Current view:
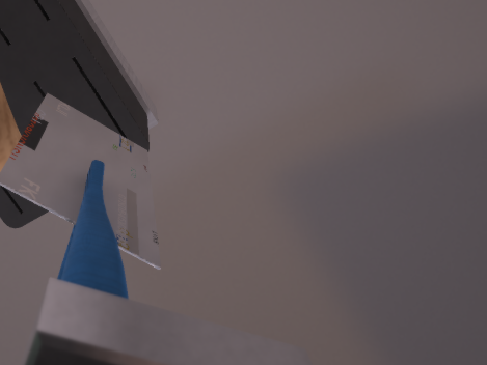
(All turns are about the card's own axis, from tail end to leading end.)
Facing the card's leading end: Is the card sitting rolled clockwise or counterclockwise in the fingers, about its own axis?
counterclockwise
